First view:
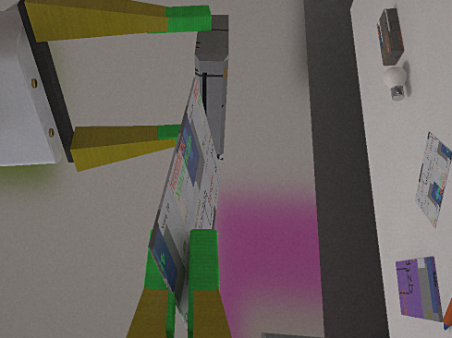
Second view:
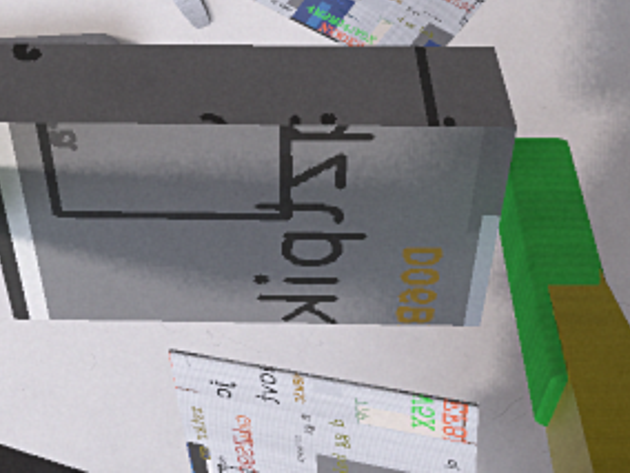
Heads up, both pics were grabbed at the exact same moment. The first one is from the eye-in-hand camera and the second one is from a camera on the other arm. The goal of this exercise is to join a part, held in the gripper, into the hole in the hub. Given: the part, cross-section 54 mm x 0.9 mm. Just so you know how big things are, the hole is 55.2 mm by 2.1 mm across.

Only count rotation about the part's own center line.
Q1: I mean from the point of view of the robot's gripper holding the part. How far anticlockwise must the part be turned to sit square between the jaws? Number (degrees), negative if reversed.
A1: -13

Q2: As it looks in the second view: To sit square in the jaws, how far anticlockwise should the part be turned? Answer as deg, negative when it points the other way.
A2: 13

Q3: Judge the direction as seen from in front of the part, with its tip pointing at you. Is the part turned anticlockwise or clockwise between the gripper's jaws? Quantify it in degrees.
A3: 13 degrees clockwise
